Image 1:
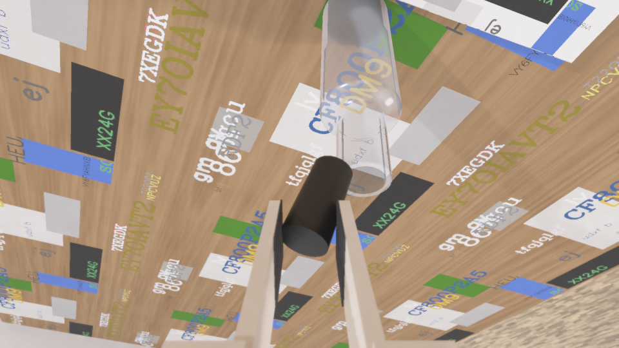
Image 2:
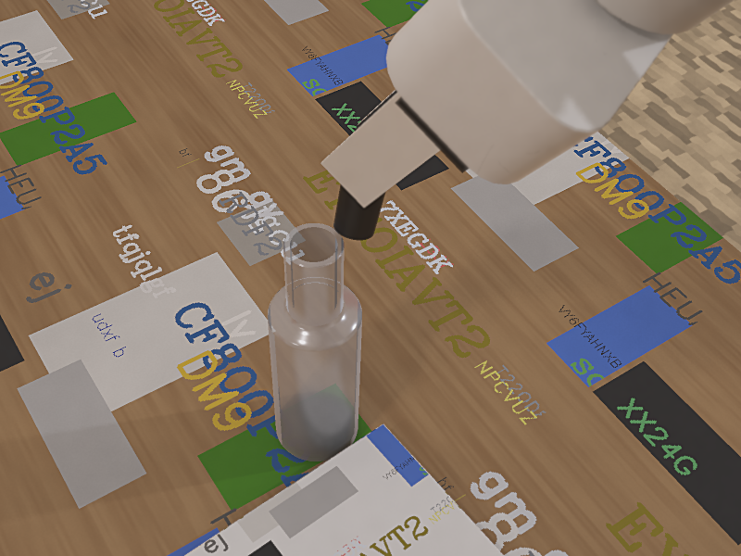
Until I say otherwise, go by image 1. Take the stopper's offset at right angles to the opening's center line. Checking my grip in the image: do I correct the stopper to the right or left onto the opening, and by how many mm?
Right, 11.6 mm
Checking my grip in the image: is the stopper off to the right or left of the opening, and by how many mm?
Left, 11.6 mm
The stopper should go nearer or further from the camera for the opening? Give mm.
Further, 10.0 mm.
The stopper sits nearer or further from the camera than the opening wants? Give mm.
Nearer, 10.0 mm.
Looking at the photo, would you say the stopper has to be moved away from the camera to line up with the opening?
Yes
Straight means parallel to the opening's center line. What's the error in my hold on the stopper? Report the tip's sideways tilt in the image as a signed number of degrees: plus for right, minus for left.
17°
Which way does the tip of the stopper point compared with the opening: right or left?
Right
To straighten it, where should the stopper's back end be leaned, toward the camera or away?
It should be leaned away from the camera.
